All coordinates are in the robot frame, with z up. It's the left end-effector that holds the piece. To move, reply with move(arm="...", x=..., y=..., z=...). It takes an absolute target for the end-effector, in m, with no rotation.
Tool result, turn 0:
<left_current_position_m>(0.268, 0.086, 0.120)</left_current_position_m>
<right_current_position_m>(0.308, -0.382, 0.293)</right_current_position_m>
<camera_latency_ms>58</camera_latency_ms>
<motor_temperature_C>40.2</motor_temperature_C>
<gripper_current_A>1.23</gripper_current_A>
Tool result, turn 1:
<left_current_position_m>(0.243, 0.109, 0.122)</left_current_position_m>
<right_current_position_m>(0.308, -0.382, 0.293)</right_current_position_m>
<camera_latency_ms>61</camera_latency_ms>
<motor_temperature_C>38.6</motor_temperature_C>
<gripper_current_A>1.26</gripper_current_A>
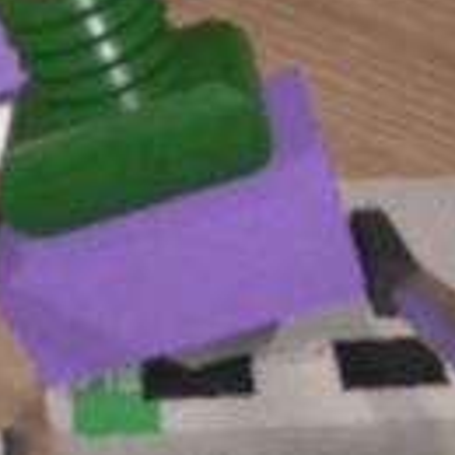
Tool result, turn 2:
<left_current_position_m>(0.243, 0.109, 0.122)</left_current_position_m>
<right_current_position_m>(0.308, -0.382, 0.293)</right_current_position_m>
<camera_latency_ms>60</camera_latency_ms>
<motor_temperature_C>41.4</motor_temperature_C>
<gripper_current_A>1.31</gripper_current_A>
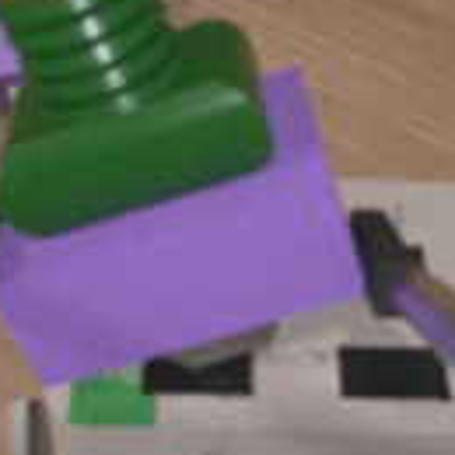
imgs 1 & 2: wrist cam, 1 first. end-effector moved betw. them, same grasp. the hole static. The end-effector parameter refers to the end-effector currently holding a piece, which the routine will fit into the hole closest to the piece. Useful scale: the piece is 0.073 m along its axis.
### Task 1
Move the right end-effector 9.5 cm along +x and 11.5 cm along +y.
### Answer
move(arm="right", x=0.403, y=-0.267, z=0.293)
